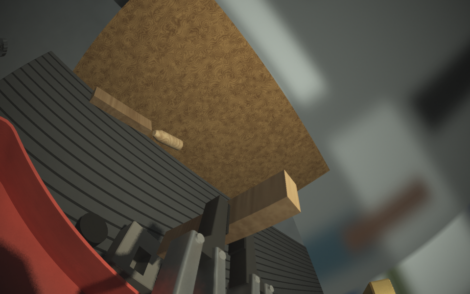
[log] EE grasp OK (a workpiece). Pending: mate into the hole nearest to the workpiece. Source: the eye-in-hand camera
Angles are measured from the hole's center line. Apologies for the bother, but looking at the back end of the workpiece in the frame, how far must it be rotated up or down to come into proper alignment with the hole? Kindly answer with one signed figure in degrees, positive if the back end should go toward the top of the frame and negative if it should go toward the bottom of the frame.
+2.9°

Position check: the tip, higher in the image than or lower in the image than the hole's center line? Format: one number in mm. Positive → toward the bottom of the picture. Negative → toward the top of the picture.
-0.7

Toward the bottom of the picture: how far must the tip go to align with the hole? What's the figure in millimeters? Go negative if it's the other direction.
0.7

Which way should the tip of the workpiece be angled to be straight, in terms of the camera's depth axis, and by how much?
Toward the camera, 6.4°

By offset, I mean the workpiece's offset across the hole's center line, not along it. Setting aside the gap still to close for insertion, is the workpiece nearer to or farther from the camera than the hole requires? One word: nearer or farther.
farther
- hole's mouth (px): (141, 260)
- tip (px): (167, 247)
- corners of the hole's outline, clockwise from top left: (139, 245), (151, 255), (143, 275), (129, 266)
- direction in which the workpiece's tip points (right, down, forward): [-0.78, 0.52, 0.36]
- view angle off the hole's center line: 37.3°
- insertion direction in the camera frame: [-0.80, 0.55, 0.25]
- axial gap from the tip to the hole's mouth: 36.6 mm
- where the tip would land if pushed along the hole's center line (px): (144, 258)
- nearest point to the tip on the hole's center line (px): (164, 250)
